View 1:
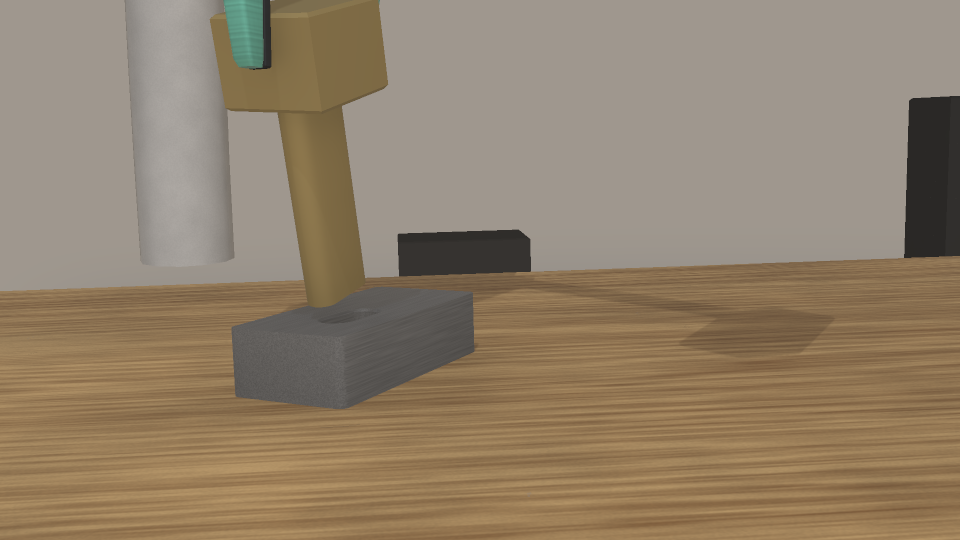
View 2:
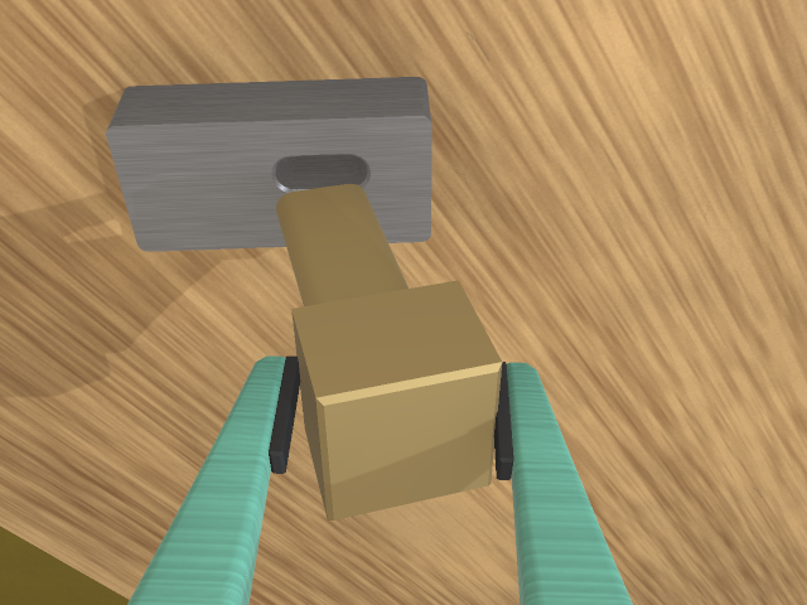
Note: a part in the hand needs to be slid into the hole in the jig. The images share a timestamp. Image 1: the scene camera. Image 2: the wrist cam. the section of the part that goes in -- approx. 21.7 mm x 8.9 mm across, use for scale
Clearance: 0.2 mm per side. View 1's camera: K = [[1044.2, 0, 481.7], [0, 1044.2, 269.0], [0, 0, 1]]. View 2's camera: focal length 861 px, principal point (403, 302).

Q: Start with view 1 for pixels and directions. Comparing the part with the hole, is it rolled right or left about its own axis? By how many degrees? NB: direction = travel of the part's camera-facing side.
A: 1° left
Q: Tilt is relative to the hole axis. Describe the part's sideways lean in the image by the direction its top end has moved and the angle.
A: Left, 5°
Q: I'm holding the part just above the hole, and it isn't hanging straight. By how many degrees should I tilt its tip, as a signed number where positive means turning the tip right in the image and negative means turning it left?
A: -5°
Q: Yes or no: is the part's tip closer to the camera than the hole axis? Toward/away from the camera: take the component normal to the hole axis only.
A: no
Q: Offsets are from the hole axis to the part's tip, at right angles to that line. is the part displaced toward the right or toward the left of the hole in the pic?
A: toward the left
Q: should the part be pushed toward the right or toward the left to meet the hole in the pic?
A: toward the right
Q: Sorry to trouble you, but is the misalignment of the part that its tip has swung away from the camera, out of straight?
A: Yes
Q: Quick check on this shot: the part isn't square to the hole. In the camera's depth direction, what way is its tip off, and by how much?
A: Away from the camera, 13°
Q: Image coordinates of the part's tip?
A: (337, 292)
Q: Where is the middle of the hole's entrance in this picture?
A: (350, 315)
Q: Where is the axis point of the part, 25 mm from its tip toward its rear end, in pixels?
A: (324, 207)
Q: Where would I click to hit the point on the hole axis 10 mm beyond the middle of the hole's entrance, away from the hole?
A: (348, 280)
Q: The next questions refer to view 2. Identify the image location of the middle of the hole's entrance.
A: (321, 174)
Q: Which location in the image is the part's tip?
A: (321, 203)
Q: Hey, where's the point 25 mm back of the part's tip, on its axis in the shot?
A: (344, 264)
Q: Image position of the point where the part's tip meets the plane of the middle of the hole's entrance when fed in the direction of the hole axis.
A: (322, 188)
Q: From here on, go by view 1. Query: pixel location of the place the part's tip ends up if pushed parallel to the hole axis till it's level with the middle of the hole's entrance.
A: (338, 314)
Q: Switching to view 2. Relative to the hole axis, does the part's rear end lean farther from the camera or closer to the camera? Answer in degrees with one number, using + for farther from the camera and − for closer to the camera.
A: -5
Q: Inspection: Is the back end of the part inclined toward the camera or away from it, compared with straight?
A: The back end is inclined 5° toward the camera.
